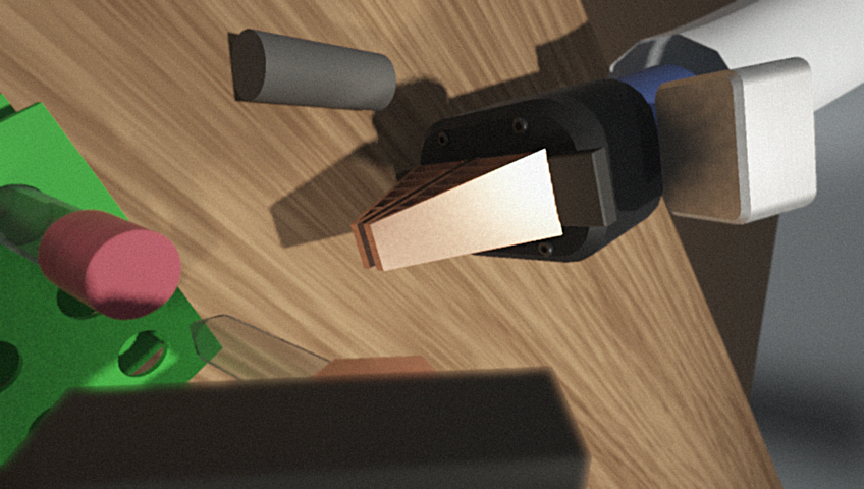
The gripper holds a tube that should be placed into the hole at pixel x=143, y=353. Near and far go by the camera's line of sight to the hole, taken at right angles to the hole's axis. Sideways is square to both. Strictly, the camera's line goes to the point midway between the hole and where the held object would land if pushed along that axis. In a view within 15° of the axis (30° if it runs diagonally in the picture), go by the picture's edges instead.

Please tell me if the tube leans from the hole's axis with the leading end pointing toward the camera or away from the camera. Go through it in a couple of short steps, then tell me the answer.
Leading end at (195, 326)
30 mm back along its center line: (283, 371)
If it were straight, that would be at (291, 378)
The difference has a component of 9.8 px toward the camera
At about 3.56 px/mm, that's 9.8 / 3.56 = 2.8 mm
Its back end leans asin(2.8 / 30) = 5° that way, so its leading end points away from the camera
Answer: Away
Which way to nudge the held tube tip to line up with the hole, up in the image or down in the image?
Down
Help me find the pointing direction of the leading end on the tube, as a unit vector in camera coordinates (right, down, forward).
[-0.80, -0.18, 0.58]
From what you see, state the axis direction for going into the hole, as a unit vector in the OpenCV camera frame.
[-0.83, -0.24, 0.51]
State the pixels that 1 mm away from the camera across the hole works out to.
3.9
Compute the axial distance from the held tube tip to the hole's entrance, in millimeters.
8.3
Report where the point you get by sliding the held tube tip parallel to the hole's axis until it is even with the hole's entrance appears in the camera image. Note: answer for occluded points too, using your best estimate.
(173, 314)
